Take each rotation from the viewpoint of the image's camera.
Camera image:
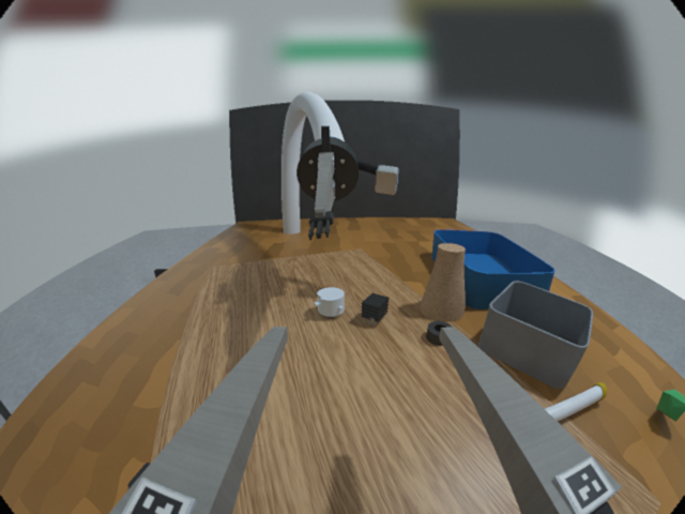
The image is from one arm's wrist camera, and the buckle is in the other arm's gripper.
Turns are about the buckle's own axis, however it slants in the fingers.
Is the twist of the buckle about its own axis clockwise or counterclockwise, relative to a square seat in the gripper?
Counterclockwise
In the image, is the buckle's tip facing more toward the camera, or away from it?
Toward
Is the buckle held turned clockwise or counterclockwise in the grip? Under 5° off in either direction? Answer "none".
Counterclockwise
